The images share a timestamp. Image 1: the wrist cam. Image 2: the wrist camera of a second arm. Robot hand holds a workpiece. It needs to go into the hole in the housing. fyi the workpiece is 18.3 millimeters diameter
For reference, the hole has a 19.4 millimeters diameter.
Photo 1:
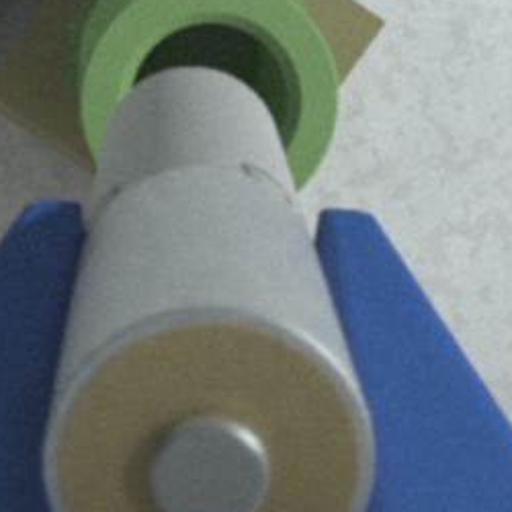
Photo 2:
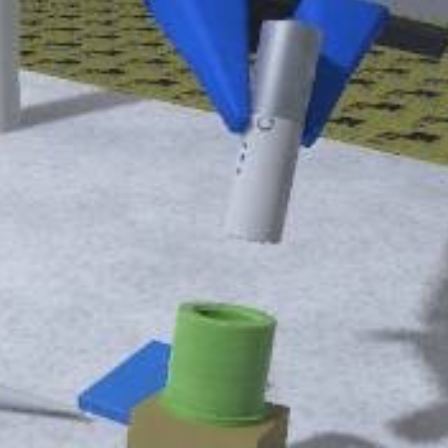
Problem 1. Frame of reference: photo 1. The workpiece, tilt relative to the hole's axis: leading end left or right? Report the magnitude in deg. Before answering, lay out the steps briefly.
Leading end at (190, 153)
50 mm back along its center line: (202, 353)
If it were straight, that would be at (248, 336)
The difference has a component of 45.4 px left
At about 15.08 px/mm, that's 45.4 / 15.08 = 3.0 mm
Its back end leans asin(3.0 / 50) = 3° that way, so its leading end points right
Answer: 3° right
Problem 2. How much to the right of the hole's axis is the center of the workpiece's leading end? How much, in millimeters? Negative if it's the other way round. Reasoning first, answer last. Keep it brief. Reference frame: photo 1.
Leading end at (190, 153), hole at (210, 103)
Gap along the axis ≈ 24.5 mm
Pushed straight in, it lands at (174, 104)
Its miss has a component of 35.4 px left
Scale that way ≈ 8.22 px/mm
Offset = 35.4 / 8.22 = 4.3 mm
Answer: -4.3
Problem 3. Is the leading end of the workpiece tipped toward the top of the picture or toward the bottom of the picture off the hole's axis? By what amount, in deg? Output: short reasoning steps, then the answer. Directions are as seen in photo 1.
Leading end at (190, 153)
50 mm back along its center line: (202, 353)
If it were straight, that would be at (248, 336)
The difference has a component of 16.1 px toward the bottom of the picture
At about 14.51 px/mm, that's 16.1 / 14.51 = 1.1 mm
Its back end leans asin(1.1 / 50) = 1° that way, so its leading end points toward the top of the picture
Answer: 1° up
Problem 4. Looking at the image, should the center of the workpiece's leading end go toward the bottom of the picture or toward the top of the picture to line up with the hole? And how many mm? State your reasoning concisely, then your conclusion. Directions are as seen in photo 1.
Leading end at (190, 153), hole at (210, 103)
Gap along the axis ≈ 24.5 mm
Pushed straight in, it lands at (174, 104)
Its miss has a component of 0.3 px toward the bottom of the picture
Scale that way ≈ 8.09 px/mm
Offset = 0.3 / 8.09 = 0.0 mm
Answer: 0.0 mm
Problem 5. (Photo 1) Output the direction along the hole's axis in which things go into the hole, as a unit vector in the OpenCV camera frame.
[-0.09, -0.13, 0.99]
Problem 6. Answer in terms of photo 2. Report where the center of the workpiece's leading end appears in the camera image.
(251, 238)
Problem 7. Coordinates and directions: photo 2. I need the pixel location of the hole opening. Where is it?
(226, 313)
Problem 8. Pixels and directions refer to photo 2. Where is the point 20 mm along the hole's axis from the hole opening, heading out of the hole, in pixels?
(235, 251)
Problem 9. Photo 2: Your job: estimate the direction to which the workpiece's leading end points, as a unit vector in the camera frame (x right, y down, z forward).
[-0.16, 0.97, 0.19]
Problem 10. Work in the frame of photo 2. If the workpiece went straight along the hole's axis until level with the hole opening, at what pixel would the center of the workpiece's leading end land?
(239, 314)
